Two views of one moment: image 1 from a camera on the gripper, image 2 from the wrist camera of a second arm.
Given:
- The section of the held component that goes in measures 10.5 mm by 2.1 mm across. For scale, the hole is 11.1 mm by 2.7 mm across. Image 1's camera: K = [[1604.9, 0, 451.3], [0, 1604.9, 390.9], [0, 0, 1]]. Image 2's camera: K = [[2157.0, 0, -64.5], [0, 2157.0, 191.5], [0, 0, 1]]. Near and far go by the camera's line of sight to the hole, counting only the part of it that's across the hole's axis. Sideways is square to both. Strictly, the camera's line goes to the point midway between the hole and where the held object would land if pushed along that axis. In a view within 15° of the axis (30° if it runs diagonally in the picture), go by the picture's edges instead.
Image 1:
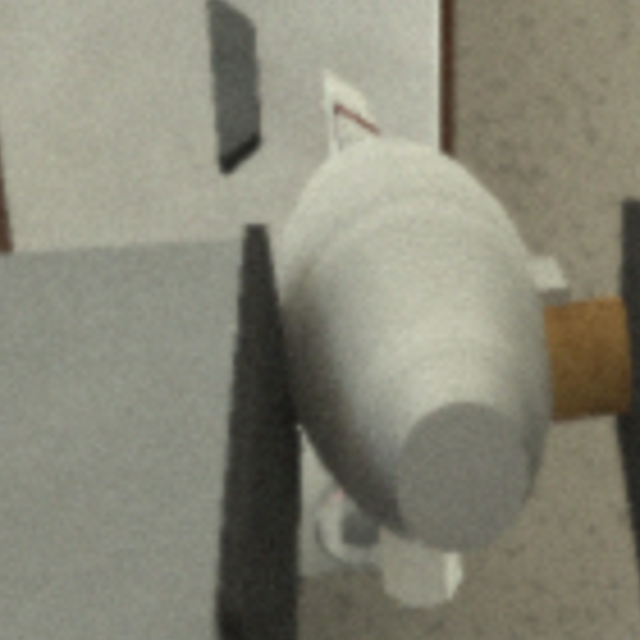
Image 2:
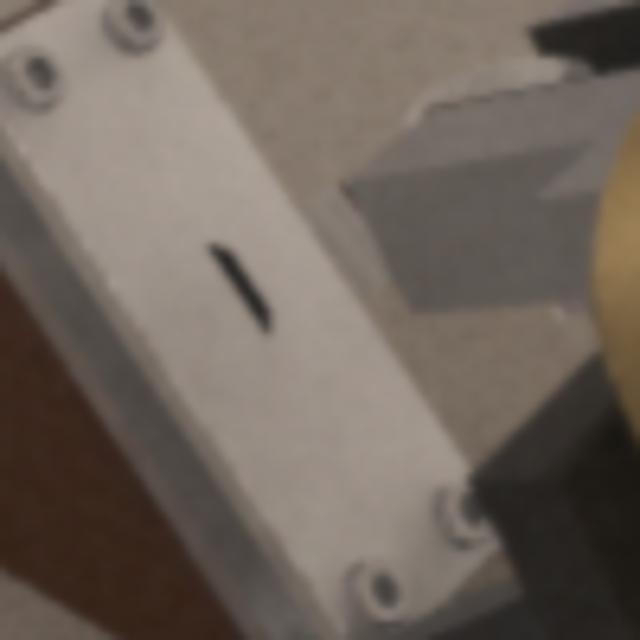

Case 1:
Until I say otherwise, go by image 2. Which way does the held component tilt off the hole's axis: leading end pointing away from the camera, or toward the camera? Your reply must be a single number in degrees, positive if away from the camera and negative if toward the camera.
-1
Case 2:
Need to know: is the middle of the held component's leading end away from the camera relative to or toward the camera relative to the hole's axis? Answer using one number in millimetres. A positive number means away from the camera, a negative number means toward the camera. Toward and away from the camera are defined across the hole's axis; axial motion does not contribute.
+6.0
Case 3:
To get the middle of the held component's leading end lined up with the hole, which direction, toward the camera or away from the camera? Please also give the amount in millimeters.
Toward, 6.0 mm
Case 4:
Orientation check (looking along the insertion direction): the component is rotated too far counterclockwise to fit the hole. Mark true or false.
True
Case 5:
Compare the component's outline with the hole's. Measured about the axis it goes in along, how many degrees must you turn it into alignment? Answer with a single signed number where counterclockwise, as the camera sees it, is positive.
-3 degrees
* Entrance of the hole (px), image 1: (235, 86)
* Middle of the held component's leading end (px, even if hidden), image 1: (348, 155)
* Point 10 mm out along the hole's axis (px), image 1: (243, 148)
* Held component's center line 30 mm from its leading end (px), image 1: (440, 417)
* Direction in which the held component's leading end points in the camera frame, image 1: [-0.18, -0.48, 0.86]
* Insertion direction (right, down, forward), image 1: [-0.15, -0.49, 0.86]
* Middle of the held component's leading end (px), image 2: (335, 249)
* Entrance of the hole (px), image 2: (244, 286)
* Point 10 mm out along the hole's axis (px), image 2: (306, 250)
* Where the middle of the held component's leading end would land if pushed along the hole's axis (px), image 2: (289, 275)
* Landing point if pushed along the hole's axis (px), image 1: (336, 110)
